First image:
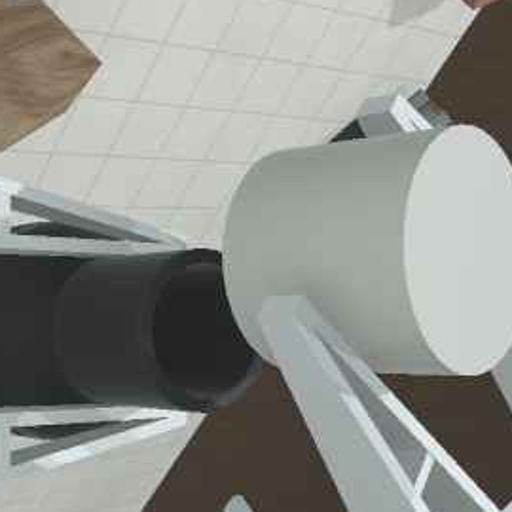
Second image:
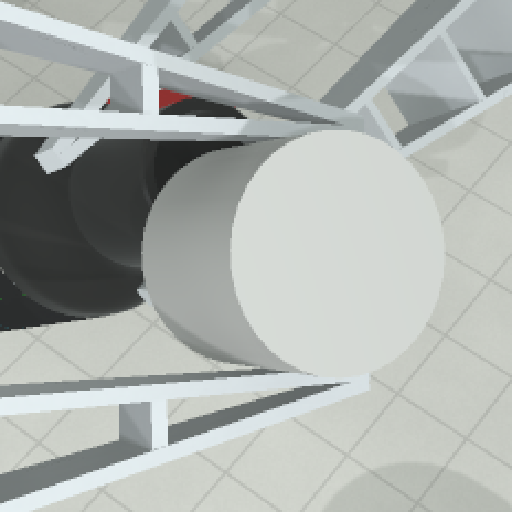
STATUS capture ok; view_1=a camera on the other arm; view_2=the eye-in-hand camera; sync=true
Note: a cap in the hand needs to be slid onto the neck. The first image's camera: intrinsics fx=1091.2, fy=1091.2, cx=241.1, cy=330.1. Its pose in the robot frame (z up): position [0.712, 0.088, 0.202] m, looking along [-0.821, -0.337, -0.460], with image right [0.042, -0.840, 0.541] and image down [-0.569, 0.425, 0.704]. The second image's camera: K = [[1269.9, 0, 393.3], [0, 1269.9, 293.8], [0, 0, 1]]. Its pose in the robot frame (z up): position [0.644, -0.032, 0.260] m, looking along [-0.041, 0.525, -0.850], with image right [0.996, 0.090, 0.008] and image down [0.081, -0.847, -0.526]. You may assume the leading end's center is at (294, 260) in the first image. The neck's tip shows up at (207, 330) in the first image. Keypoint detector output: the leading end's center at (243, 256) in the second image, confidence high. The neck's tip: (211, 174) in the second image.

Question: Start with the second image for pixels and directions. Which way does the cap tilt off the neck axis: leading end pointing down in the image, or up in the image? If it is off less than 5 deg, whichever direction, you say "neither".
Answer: neither
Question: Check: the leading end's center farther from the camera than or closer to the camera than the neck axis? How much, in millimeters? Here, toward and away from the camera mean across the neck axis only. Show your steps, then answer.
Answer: The second image: leading end at (243, 256), neck at (211, 174)
The first image: leading end at (294, 260), neck at (207, 330)
Let g be the gap along the axis, d the offset away from the second image's camera, and s the offset downward in the second image
s ≈ 9.5 mm
In the second image it looks 0.7 mm out along the axis: 0.55 g + 0.84 d - 0.05 s = 0.7
In the first image it looks 9.2 mm out along the axis: 0.61 g - 0.72 d + 0.33 s = 9.2
Solving: g = 6.5 mm, d = -2.9 mm
Final answer: closer, 2.9 mm
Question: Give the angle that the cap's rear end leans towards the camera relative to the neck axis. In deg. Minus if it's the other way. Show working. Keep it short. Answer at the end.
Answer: If it were straight, the cap would be seen about 34° from end-on
It's seen about 26° from end-on
Its rear end leans 34 - 26 = 8° closer to the camera, so its leading end points farther from the camera
Final answer: +8
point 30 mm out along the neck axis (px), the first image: (423, 330)
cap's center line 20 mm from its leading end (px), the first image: (462, 251)
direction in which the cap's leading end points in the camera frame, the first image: [-0.75, 0.00, 0.66]
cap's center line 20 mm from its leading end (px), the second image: (337, 254)
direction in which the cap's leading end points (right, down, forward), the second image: [-0.54, -0.02, 0.84]
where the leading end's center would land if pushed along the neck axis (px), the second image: (211, 262)
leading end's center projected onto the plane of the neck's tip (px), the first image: (254, 263)
